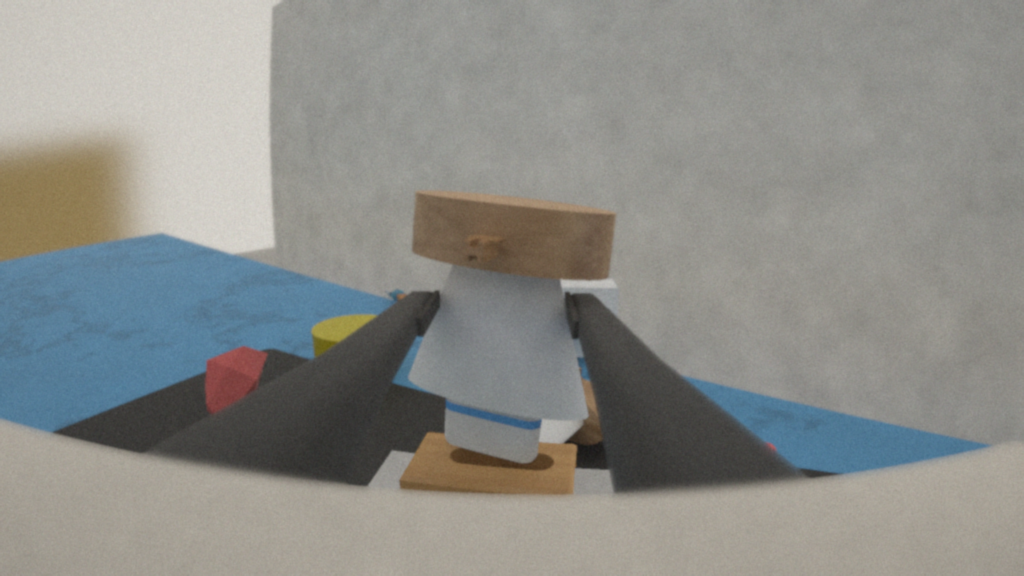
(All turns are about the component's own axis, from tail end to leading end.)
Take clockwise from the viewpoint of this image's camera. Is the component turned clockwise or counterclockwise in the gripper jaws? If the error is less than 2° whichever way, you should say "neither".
clockwise
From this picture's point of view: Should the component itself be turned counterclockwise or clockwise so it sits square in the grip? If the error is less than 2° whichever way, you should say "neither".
counterclockwise
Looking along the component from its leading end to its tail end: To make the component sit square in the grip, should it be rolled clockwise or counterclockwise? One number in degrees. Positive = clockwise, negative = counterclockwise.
+17
